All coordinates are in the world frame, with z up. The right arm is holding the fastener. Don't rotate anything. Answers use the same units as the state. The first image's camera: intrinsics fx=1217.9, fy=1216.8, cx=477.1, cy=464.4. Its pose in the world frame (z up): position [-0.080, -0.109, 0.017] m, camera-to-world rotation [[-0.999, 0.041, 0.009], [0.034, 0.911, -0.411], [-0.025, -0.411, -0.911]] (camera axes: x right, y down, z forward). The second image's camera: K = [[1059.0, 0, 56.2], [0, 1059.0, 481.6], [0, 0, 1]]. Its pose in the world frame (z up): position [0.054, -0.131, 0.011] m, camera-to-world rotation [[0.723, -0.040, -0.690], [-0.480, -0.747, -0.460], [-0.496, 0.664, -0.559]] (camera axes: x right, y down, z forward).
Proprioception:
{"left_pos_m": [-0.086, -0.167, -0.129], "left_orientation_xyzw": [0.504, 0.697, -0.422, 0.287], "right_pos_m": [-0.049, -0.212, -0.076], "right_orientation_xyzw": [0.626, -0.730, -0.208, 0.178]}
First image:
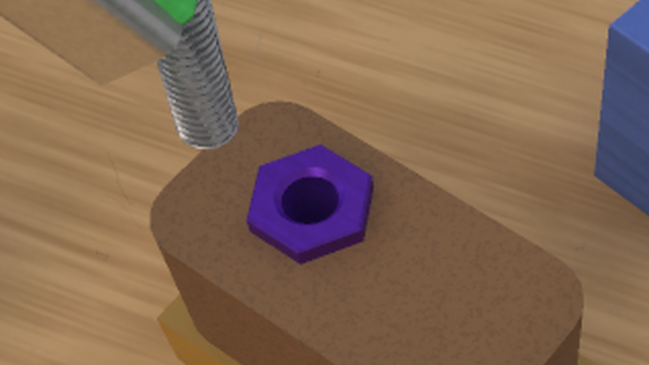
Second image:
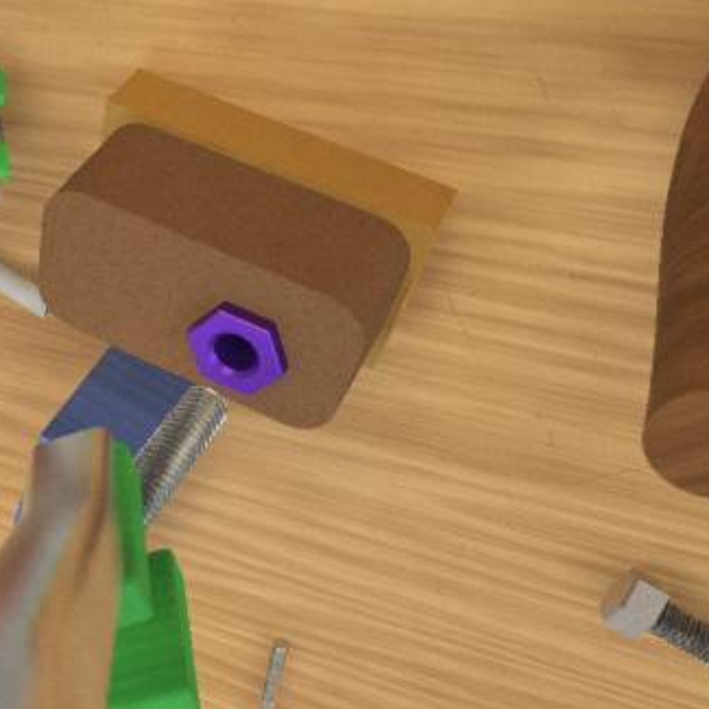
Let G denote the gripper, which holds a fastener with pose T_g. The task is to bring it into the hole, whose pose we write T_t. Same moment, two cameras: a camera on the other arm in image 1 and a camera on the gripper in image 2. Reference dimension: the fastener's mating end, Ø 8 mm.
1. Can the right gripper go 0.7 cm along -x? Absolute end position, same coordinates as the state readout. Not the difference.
[-0.056, -0.212, -0.076]
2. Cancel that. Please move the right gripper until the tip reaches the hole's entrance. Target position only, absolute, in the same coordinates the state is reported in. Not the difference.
[-0.058, -0.218, -0.099]
